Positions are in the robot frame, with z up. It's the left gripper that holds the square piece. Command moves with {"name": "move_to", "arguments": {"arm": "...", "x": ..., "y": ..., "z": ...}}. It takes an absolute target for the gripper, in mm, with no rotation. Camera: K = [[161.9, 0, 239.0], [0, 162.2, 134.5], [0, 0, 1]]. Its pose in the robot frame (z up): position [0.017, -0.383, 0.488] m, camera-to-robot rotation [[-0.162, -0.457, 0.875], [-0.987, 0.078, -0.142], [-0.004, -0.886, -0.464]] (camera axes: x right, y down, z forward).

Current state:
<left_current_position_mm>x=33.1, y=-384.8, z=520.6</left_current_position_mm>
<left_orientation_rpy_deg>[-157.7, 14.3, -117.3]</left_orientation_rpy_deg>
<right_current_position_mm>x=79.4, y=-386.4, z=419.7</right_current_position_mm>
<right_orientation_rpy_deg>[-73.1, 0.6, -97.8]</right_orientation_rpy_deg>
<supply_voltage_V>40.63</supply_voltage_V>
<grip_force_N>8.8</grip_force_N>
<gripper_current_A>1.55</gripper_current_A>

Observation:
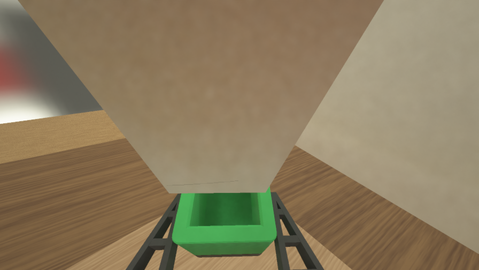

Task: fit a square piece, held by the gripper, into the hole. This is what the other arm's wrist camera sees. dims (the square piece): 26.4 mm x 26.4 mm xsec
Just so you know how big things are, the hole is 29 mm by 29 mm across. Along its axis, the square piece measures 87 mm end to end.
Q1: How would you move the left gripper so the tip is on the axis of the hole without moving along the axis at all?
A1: {"name": "move_to", "arguments": {"arm": "left", "x": 33.1, "y": -385.4, "z": 520.6}}
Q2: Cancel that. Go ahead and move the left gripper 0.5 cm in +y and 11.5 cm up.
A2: {"name": "move_to", "arguments": {"arm": "left", "x": 33.1, "y": -379.8, "z": 635.6}}
